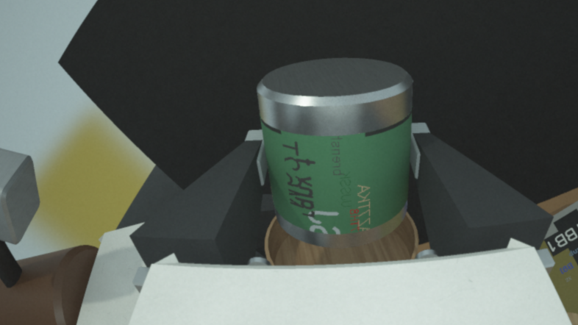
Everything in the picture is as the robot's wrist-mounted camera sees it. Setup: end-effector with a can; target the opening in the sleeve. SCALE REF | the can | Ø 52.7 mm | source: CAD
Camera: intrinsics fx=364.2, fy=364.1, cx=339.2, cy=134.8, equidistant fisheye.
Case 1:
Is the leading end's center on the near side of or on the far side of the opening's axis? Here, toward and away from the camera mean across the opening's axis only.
far side
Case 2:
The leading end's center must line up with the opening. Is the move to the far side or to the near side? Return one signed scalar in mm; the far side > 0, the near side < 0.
-4.4
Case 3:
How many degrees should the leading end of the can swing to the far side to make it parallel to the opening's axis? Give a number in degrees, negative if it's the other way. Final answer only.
7
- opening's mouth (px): (341, 235)
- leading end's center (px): (341, 207)
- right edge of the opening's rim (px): (413, 230)
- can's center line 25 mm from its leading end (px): (338, 152)
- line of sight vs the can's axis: 54 degrees
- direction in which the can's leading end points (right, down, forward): [0.04, 0.91, 0.42]
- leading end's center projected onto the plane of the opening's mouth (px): (342, 227)
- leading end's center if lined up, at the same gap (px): (340, 214)
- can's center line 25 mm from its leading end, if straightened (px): (338, 156)
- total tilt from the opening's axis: 7 degrees
